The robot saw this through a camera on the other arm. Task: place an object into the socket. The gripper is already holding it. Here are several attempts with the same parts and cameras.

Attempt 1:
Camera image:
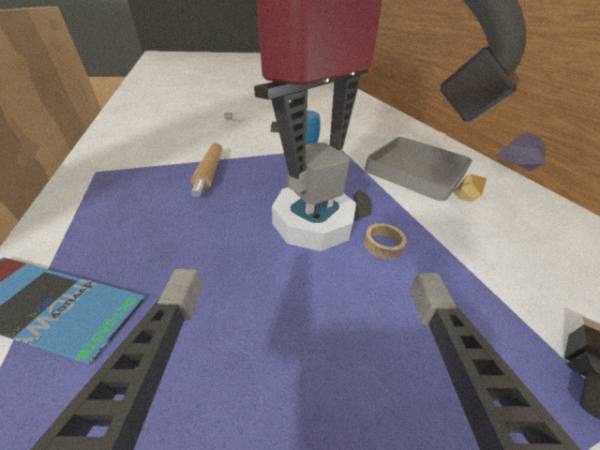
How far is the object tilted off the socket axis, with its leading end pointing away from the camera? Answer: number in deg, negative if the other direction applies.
-1
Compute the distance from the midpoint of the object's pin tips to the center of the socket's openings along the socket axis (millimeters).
5.0

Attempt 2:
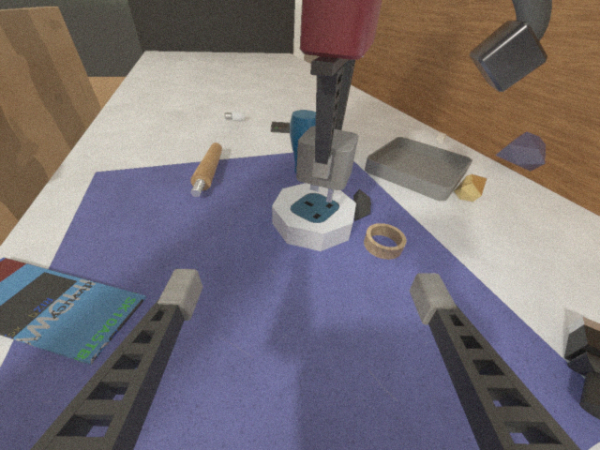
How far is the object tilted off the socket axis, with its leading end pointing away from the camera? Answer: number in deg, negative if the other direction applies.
0
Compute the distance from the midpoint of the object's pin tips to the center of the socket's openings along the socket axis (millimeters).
19.9

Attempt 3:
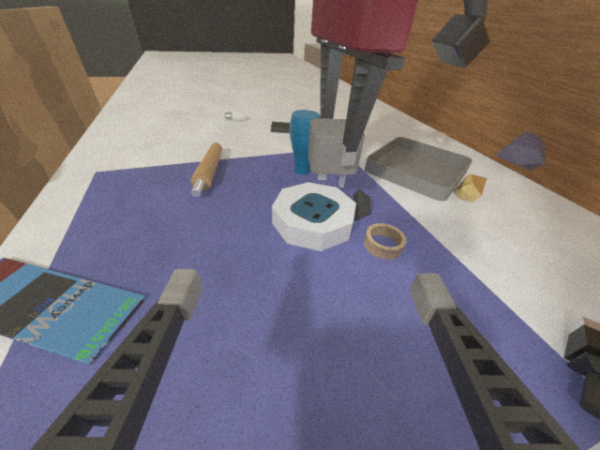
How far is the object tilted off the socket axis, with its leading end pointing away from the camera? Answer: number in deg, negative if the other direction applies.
1
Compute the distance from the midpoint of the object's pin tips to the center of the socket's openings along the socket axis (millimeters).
21.4

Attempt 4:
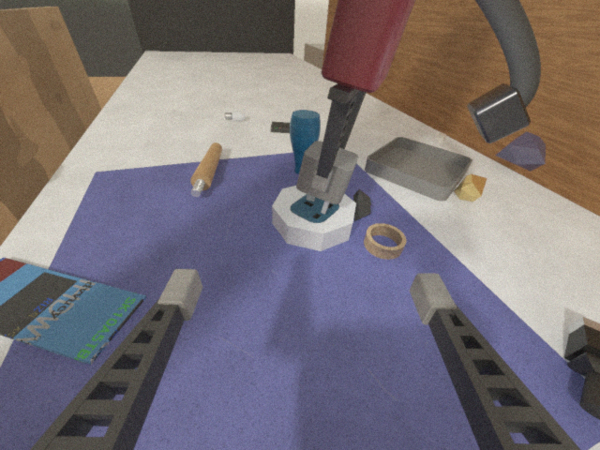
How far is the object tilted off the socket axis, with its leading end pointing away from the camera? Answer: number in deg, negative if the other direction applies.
-2
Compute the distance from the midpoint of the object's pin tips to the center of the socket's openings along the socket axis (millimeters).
4.4

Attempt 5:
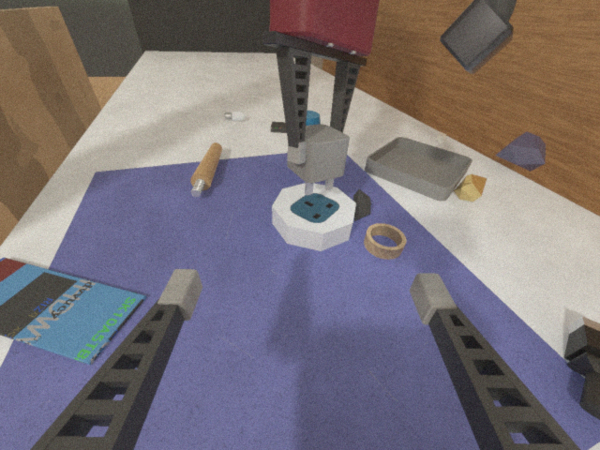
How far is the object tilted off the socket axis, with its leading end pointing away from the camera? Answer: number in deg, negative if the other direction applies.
-3
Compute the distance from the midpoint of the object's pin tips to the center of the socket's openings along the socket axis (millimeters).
18.4

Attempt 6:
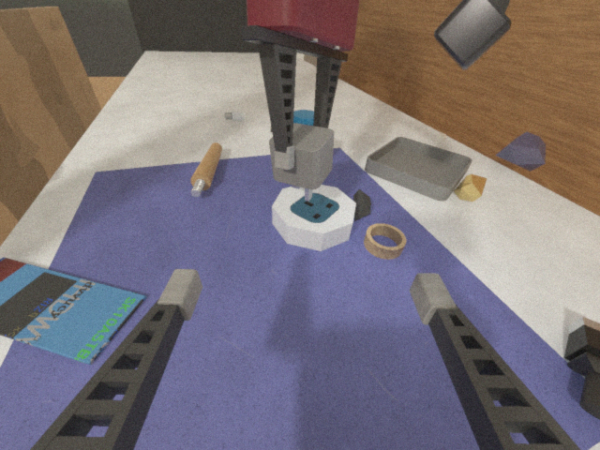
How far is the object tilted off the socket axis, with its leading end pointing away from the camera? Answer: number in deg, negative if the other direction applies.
4
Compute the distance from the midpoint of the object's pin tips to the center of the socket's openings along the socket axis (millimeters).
21.7

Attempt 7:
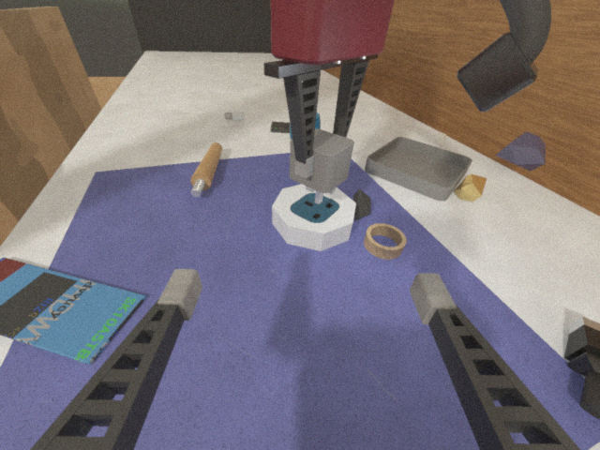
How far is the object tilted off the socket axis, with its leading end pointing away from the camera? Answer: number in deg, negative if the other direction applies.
0
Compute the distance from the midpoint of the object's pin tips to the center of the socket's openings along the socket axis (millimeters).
15.6

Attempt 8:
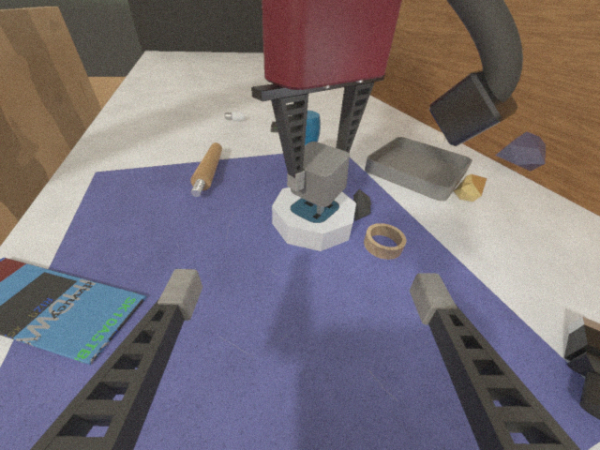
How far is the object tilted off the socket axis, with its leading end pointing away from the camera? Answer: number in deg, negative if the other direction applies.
8
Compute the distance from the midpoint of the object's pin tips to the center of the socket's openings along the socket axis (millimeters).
2.4
